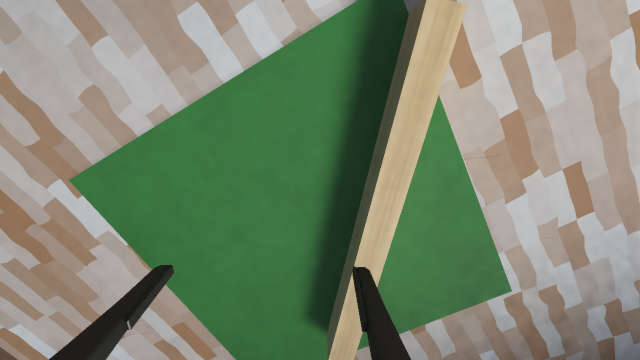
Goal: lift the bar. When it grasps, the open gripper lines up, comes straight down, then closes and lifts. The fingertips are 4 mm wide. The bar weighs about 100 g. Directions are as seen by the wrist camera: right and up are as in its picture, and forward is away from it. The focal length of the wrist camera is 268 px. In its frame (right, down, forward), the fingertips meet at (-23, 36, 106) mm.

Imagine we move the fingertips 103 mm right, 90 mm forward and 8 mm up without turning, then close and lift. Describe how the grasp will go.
A finger hits the bar on the way in.
